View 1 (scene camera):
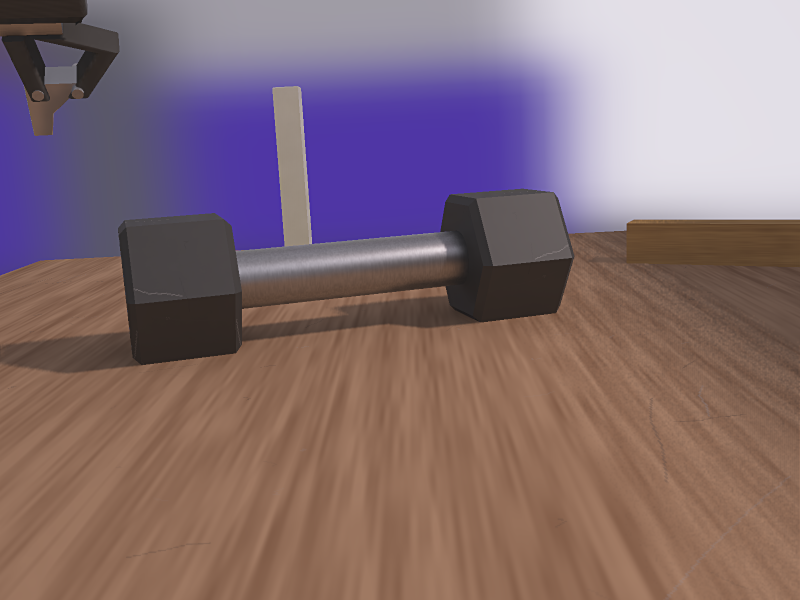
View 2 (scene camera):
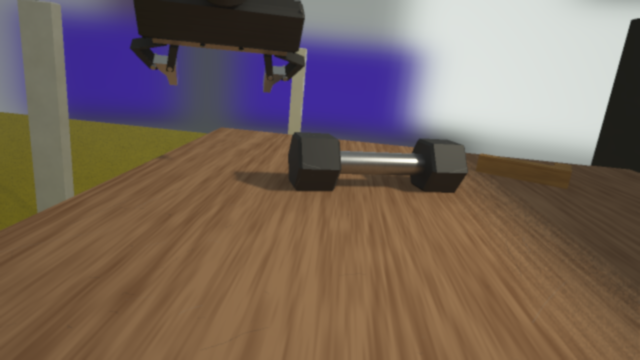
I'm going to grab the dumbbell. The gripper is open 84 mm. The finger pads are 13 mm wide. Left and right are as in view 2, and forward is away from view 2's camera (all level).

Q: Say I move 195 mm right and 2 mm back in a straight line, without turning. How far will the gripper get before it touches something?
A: All the way
